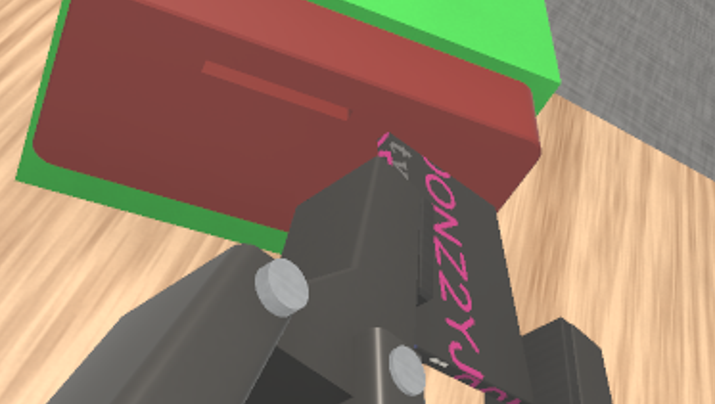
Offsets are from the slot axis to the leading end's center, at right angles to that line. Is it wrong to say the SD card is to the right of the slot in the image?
No
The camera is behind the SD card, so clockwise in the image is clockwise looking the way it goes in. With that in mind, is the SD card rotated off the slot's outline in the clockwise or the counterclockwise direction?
It's rotated off in the clockwise direction.
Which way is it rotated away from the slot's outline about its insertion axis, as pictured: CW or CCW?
CW
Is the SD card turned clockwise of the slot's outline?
Yes.
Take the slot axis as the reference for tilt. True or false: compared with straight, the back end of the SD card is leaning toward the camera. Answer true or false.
false
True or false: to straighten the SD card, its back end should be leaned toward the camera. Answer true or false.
true
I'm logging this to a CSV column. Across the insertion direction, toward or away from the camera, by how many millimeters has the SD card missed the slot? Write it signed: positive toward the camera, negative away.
5
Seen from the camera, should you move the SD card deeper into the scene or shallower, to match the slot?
Deeper
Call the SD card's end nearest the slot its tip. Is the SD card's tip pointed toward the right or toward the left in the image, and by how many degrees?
Toward the left, 6°
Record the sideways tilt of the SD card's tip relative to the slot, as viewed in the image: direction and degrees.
Left, 6°
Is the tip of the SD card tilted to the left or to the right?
The tip is tilted to the left.
